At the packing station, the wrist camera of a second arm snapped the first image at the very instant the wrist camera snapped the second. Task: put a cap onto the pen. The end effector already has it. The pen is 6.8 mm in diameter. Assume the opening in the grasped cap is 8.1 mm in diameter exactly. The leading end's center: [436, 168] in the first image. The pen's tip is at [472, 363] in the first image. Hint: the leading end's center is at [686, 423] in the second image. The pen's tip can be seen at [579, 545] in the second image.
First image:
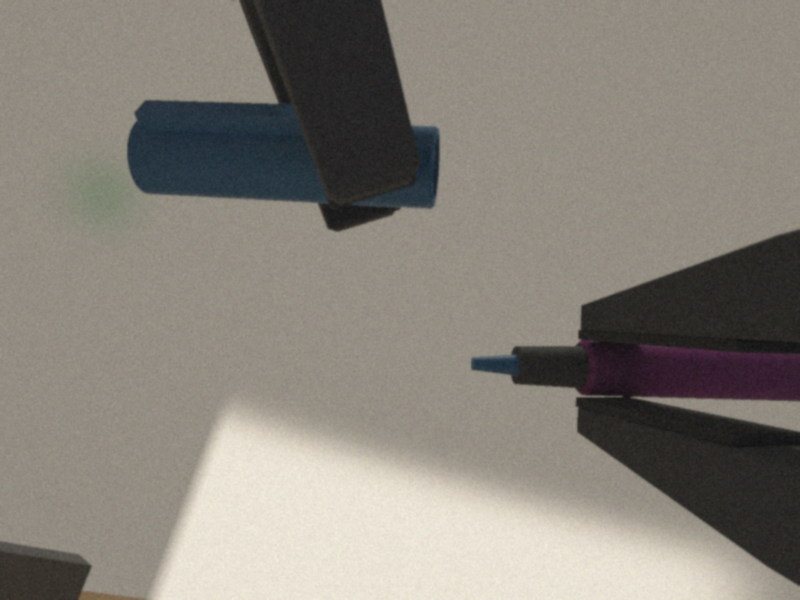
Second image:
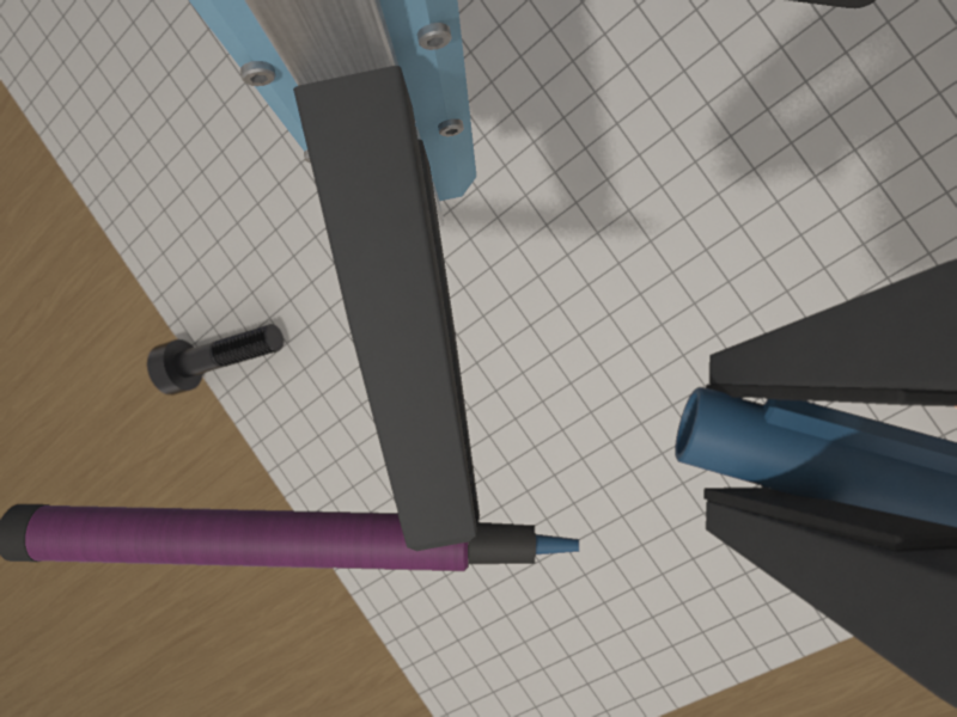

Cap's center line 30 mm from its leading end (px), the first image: [207, 158]
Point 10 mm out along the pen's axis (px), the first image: [409, 361]
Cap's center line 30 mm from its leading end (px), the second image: [929, 491]
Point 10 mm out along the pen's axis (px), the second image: [642, 546]
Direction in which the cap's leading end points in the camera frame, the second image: [-0.96, -0.27, 0.11]
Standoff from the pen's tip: 0.0108 m
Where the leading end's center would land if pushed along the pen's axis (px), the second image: [600, 422]
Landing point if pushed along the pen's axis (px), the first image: [521, 174]
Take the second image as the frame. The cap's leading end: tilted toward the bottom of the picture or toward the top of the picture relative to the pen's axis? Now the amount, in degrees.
Up, 15°
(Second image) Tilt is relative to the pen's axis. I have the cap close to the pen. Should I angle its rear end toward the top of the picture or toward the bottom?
Top
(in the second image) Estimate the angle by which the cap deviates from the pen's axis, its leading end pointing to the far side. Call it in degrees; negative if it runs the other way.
+1
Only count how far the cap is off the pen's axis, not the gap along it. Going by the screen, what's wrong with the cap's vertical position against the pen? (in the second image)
It's high
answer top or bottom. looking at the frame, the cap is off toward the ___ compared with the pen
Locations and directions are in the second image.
top
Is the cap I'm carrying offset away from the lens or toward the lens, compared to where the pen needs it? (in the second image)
It's offset toward the lens.
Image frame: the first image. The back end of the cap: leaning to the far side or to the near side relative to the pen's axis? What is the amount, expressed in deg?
Far side, 15°
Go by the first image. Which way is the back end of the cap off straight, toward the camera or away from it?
Away from the camera, by 15°.
